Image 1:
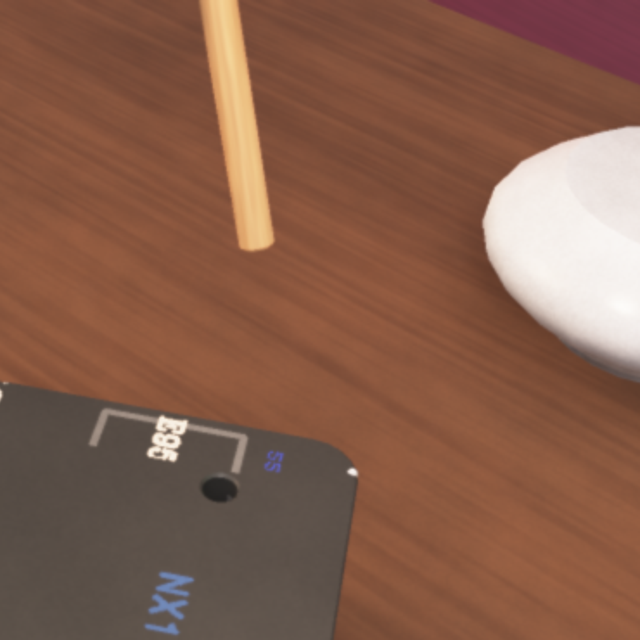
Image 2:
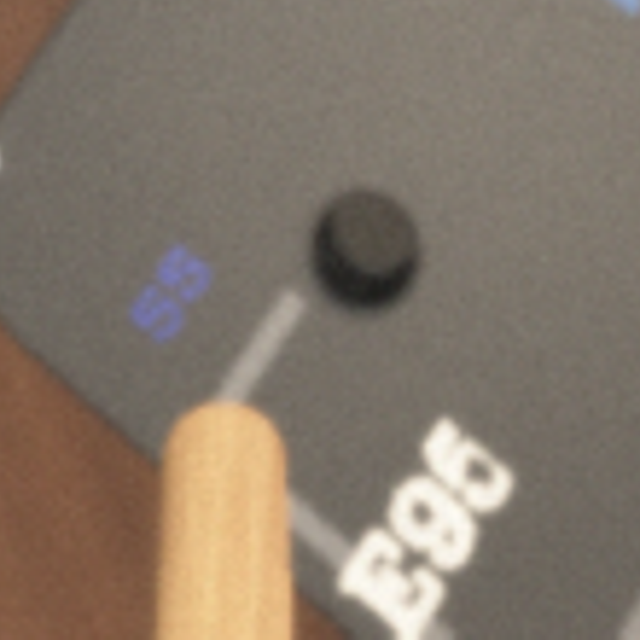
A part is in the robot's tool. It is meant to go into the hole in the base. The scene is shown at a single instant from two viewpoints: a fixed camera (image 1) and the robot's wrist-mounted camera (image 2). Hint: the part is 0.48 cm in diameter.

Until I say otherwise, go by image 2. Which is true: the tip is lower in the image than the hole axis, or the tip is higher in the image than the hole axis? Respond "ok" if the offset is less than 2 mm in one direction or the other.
lower
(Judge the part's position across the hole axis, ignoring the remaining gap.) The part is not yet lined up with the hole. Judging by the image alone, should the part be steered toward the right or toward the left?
Toward the right
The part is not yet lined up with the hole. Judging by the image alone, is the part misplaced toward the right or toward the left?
Toward the left
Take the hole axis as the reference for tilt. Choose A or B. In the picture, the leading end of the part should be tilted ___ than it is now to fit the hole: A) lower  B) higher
A
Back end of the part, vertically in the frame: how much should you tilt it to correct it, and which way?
21°, up
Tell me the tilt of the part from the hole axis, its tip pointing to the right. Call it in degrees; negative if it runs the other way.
-5
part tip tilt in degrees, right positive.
-5
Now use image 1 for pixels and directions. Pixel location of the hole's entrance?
(220, 487)
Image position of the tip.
(257, 246)
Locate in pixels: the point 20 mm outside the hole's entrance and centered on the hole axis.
(230, 392)
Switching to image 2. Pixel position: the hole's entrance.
(362, 253)
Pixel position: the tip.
(224, 457)
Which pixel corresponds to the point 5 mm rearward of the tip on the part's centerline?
(223, 534)
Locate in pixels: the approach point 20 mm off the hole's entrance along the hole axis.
(343, 296)
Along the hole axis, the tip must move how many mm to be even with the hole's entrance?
42.8 mm
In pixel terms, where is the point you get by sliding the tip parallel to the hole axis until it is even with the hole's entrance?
(299, 320)
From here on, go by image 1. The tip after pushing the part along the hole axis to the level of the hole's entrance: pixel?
(231, 467)
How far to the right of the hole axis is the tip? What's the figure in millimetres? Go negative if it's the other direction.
1.3
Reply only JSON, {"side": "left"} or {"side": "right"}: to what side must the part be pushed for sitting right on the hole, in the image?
{"side": "left"}
